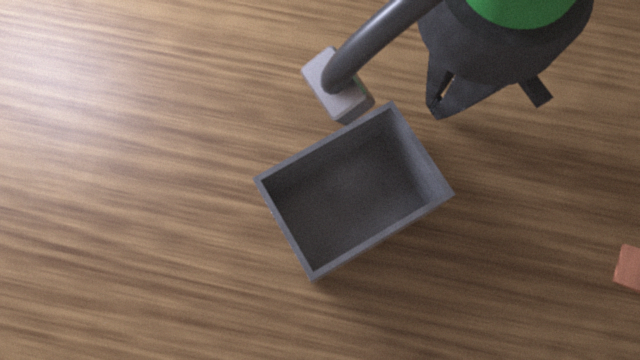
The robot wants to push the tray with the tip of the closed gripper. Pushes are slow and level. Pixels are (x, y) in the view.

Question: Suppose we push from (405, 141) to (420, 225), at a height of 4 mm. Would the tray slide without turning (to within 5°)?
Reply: No.
